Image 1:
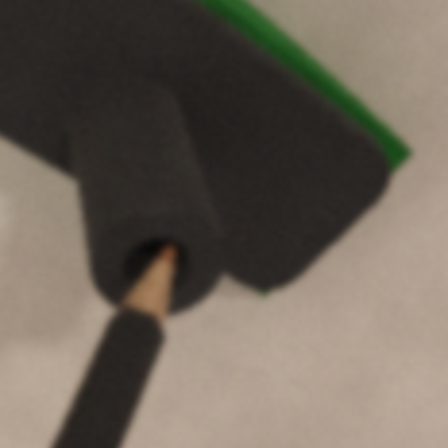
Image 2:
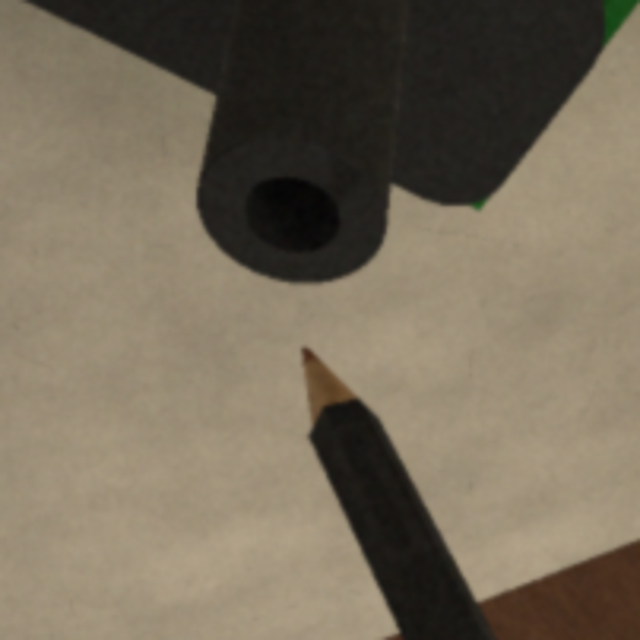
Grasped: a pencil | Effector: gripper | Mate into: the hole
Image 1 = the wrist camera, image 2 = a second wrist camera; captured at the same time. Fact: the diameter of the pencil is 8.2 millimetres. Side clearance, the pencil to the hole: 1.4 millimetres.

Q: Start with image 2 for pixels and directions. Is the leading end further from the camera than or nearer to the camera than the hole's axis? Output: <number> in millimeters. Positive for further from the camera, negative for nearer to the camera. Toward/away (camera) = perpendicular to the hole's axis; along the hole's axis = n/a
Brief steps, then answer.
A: Image 2: leading end at (304, 349), hole at (292, 215)
Image 1: leading end at (170, 249), hole at (158, 266)
Let g be the gap along the axis, d the offset away from image 2's camera, and s the offset to the right in image 2
s ≈ 3.5 mm
In image 2 it looks 14.5 mm out along the axis: 0.66 g + 0.75 d - 0.01 s = 14.5
In image 1 it looks -2.0 mm out along the axis: 0.6 g - 0.68 d - 0.42 s = -2.0
Solving: g = 10.6 mm, d = 10.1 mm
So: 10.1
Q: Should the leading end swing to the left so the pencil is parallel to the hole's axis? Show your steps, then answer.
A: Leading end at (304, 349)
30 mm back along its center line: (384, 508)
If it were straight, that would be at (276, 559)
The difference has a component of 97.6 px to the right
At about 9.78 px/mm, that's 97.6 / 9.78 = 10.0 mm
Its tail end leans asin(10.0 / 30) = 19° that way, so its leading end points to the left
So: no
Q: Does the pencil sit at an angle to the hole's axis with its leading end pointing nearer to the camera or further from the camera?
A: further
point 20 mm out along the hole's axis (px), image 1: (176, 349)
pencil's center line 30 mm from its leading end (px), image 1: (103, 407)
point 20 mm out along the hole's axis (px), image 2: (272, 343)
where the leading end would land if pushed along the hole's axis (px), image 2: (313, 285)
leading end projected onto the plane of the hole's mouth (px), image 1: (160, 209)
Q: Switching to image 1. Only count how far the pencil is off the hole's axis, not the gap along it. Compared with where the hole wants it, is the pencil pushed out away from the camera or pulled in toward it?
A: Pulled in
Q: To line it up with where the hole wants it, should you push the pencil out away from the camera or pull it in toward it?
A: Push out
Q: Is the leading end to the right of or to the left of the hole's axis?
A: right
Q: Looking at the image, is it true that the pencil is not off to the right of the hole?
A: No
